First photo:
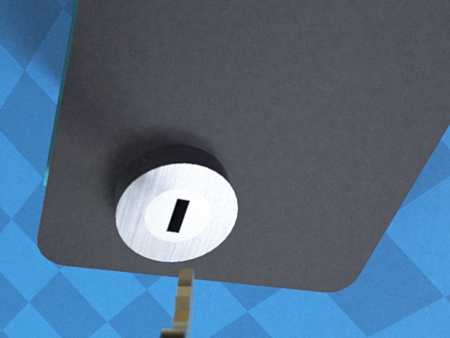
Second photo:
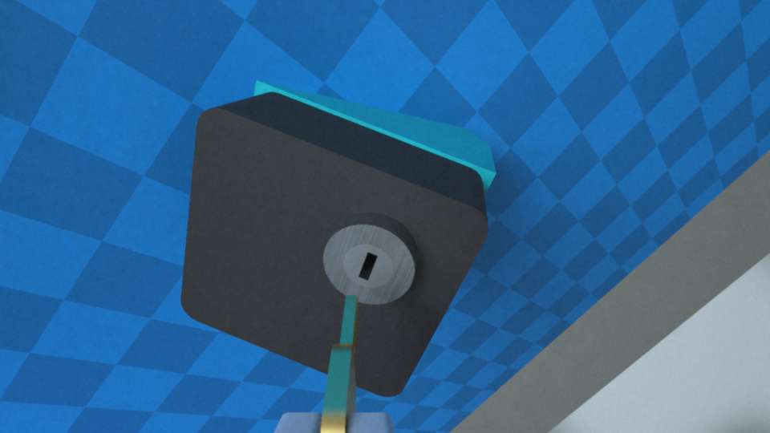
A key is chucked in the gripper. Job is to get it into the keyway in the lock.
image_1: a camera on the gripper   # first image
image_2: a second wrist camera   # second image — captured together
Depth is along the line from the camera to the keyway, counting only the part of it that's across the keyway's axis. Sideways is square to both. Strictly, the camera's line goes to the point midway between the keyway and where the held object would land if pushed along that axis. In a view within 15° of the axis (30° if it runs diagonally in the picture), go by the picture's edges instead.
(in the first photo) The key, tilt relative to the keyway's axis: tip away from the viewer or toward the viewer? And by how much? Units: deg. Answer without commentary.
Away, 5°
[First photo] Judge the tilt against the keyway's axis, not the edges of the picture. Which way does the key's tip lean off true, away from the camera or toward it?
Away
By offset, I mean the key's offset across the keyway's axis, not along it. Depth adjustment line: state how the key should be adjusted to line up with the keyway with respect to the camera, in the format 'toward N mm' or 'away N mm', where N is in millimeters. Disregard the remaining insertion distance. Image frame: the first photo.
toward 1 mm
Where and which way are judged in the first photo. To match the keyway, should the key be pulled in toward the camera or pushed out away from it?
Pulled in
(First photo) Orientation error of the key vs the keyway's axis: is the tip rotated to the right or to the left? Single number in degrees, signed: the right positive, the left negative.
11
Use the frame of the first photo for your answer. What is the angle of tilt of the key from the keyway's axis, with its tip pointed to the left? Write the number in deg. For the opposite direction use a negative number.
-11
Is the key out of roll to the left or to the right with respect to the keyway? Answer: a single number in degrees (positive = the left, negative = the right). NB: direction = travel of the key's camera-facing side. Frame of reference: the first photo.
18
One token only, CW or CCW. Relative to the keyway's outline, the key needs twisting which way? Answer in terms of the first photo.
CW
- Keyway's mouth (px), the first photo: (178, 216)
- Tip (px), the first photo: (187, 273)
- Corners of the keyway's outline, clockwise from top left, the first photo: (177, 197), (190, 200), (179, 233), (165, 231)
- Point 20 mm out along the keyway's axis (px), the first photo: (189, 279)
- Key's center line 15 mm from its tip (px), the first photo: (181, 333)
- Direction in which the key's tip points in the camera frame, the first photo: [0.00, -0.48, 0.88]
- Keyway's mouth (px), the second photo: (367, 266)
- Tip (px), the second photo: (352, 301)
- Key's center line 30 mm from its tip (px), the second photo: (341, 413)
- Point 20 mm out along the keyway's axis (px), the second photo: (349, 310)
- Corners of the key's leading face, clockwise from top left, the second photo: (347, 296), (357, 296), (358, 305), (348, 305)
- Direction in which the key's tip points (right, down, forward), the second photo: [0.00, -0.48, 0.88]
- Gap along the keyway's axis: 17 mm
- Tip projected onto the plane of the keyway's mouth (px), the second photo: (368, 263)
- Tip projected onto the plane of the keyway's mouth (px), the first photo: (177, 219)
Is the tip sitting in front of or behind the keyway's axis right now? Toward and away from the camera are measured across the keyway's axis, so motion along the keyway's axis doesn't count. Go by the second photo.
In front
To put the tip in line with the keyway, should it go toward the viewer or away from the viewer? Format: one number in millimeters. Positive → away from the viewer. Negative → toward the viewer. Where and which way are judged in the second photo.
1
